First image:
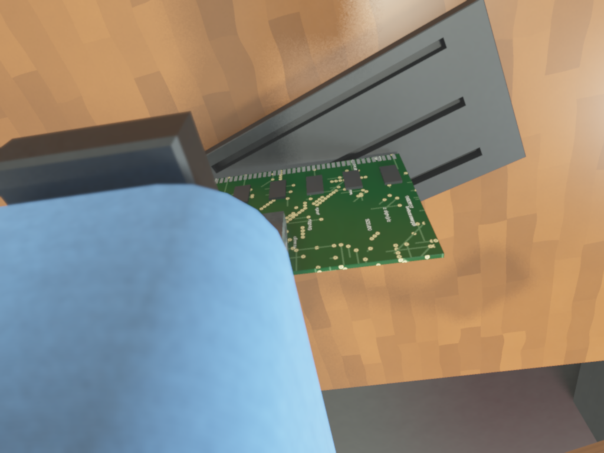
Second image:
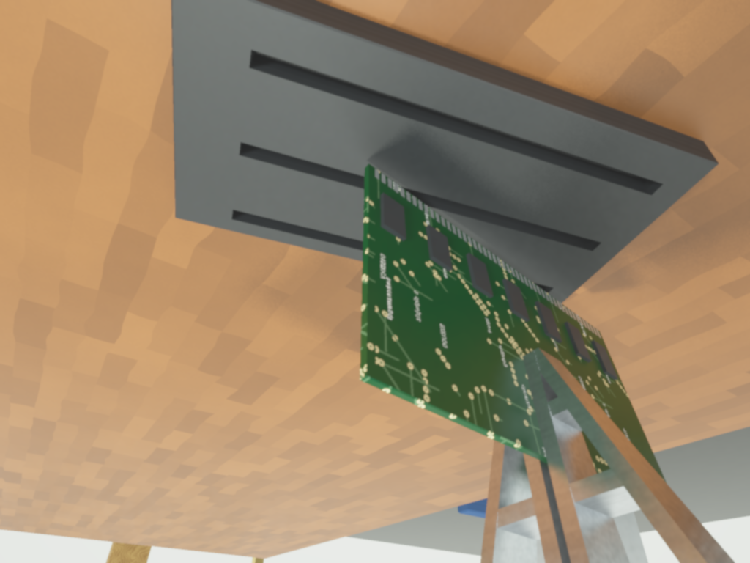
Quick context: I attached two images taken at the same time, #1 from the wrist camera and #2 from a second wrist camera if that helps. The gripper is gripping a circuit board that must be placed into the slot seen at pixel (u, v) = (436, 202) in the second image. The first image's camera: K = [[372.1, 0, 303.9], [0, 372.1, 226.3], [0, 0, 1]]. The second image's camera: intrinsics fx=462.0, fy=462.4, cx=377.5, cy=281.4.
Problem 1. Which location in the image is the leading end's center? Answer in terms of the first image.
[277, 171]
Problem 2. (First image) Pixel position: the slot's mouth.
[342, 160]
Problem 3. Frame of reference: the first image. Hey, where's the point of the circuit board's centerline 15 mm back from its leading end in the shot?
[276, 192]
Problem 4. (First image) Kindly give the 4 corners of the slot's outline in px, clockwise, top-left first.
[241, 206], [461, 96], [464, 106], [246, 212]
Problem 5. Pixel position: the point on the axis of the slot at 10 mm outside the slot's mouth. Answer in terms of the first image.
[343, 171]
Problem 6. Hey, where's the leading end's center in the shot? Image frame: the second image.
[501, 262]
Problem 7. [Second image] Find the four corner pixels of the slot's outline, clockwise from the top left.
[242, 142], [600, 242], [591, 250], [241, 155]
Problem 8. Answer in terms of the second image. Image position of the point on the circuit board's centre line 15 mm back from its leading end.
[513, 301]
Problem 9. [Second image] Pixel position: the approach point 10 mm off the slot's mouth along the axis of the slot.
[438, 230]
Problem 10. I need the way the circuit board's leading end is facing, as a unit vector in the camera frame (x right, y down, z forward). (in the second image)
[-0.01, -0.71, 0.71]
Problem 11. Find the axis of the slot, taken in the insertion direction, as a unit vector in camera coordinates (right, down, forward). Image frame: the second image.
[0.02, -0.79, 0.62]
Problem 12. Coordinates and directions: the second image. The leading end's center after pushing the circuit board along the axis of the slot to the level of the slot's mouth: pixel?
[499, 249]
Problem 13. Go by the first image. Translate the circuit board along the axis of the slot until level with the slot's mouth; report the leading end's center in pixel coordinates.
[279, 166]
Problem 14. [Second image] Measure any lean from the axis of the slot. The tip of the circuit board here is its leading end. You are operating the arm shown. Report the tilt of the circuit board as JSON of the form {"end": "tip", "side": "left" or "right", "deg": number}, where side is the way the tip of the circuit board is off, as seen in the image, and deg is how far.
{"end": "tip", "side": "left", "deg": 3}
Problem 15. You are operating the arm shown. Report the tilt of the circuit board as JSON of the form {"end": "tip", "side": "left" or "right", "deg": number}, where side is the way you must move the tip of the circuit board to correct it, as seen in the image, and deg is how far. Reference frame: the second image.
{"end": "tip", "side": "right", "deg": 3}
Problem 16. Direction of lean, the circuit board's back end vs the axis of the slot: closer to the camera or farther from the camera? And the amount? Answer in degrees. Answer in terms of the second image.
6 degrees closer
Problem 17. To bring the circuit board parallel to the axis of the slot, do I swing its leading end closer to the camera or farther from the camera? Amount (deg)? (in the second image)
6 degrees closer
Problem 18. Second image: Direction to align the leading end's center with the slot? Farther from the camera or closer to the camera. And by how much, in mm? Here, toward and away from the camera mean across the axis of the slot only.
22.1 mm closer
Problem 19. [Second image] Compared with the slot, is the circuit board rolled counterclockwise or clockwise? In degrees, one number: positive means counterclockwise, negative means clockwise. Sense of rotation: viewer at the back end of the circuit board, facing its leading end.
-21
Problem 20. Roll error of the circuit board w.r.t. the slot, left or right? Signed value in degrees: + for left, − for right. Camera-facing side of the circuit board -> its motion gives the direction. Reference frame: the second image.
-21
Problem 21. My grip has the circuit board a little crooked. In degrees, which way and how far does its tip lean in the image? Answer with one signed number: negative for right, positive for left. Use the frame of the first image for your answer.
4°
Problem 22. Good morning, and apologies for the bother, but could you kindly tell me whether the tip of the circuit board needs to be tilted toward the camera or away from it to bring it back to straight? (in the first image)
Away
